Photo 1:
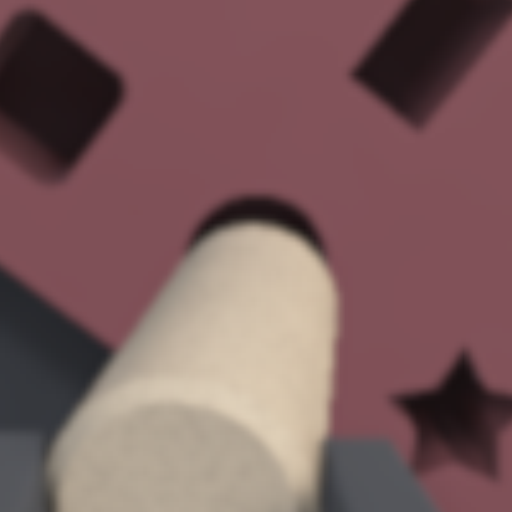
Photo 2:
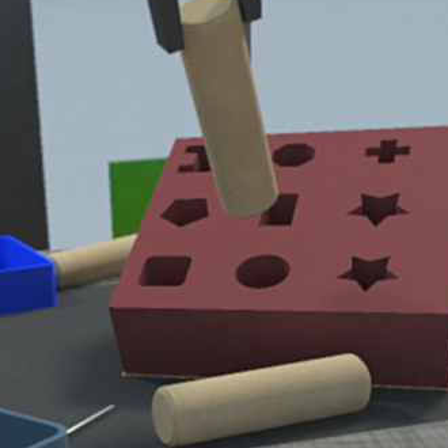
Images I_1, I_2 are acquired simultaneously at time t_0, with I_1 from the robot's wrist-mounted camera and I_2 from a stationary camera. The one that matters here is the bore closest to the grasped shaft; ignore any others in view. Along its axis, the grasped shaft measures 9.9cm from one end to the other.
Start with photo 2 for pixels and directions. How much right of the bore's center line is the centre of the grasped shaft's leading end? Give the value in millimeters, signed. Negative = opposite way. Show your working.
Tip at [250, 201], bore at [262, 271]
Gap along the axis ≈ 42.5 mm
Pushed straight in, it lands at [257, 272]
Its miss has a component of 5.3 px left
Scale that way ≈ 2.01 px/mm
Offset = 5.3 / 2.01 = 2.6 mm
Final answer: -2.6
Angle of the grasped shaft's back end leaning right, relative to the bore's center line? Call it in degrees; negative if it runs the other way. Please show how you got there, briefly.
Tip at [250, 201]
50 mm back along its center line: [228, 111]
If it were straight, that would be at [240, 106]
The difference has a component of 12.5 px left
At about 2.31 px/mm, that's 12.5 / 2.31 = 5.4 mm
Its back end leans asin(5.4 / 50) = 6° that way, so its tip points right
Final answer: -6
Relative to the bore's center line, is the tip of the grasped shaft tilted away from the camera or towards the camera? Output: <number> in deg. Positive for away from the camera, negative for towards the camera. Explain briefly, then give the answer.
If it were straight, the grasped shaft would be seen about 56° from end-on
It's seen about 54° from end-on
Its back end leans 56 - 54 = 2° towards the camera, so its tip points away from the camera
Final answer: 2
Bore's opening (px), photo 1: [256, 265]
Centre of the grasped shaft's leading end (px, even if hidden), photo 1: [252, 306]
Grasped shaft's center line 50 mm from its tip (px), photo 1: [224, 385]
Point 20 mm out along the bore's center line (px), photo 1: [261, 285]
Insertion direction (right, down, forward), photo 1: [0.00, -0.29, 0.96]
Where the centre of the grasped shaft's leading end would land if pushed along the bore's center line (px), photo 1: [243, 260]
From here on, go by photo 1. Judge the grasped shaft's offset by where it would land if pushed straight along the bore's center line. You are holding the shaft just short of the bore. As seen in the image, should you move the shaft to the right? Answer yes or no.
Yes
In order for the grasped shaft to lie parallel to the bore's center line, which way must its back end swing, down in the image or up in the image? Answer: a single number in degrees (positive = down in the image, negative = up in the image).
0
